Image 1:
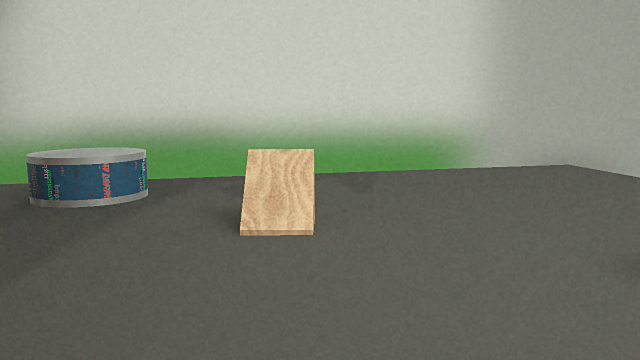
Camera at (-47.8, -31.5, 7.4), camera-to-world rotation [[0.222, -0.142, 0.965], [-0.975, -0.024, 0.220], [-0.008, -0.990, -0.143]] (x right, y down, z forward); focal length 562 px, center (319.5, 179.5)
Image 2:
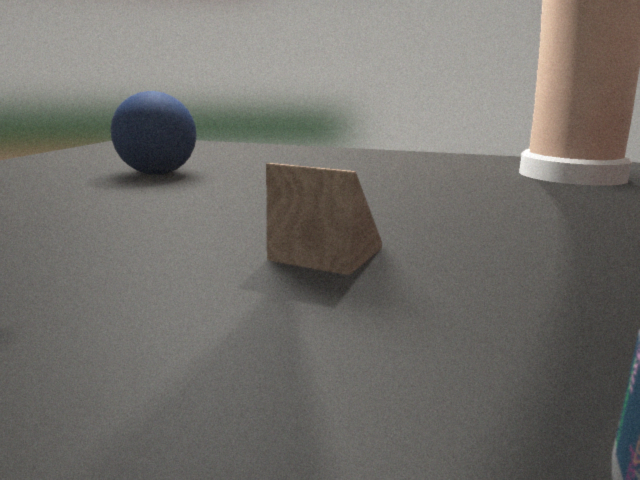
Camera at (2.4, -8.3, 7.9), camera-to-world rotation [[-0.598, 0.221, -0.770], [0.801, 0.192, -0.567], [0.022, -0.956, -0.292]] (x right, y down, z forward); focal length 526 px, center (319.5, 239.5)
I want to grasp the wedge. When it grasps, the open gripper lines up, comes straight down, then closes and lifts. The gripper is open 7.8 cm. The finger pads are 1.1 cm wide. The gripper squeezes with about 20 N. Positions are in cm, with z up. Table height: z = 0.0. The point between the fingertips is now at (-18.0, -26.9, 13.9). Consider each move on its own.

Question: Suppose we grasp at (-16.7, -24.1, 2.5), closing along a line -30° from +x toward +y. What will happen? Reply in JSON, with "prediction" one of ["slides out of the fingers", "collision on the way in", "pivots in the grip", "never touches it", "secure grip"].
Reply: {"prediction": "slides out of the fingers"}

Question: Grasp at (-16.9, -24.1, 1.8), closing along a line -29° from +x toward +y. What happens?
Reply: It slips out of the fingers as they lift.
